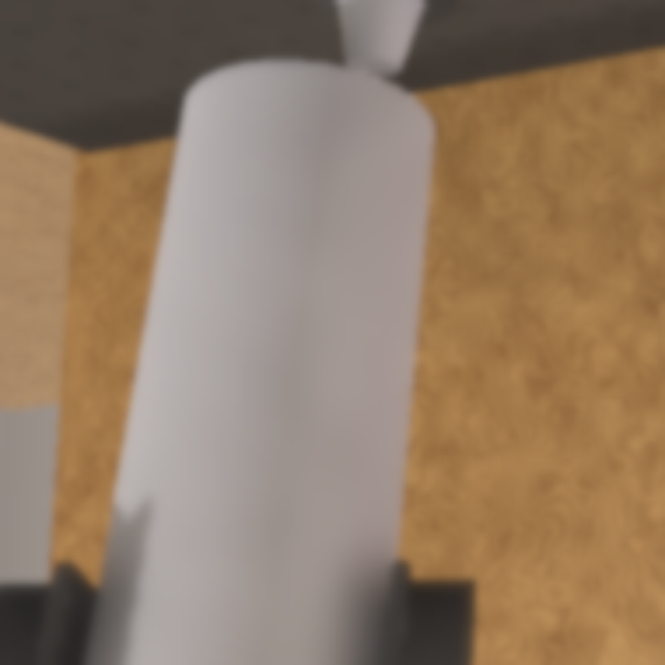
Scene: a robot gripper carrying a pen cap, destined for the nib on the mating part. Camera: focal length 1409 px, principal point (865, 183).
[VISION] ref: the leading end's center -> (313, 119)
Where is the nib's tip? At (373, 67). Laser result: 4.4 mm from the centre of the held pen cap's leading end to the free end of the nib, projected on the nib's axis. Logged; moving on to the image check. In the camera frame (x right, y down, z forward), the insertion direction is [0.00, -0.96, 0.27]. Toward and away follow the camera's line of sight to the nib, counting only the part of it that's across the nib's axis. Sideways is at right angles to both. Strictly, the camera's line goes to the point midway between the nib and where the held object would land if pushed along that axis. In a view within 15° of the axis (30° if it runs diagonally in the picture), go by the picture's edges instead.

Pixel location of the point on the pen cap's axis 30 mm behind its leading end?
(258, 536)

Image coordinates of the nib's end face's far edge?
(372, 75)

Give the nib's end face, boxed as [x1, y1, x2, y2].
[347, 58, 399, 75]

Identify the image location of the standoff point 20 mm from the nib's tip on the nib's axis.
(345, 336)

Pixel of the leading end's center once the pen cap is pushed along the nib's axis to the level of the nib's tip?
(320, 62)

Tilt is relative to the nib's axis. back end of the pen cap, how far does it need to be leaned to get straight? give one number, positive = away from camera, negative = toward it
+11°
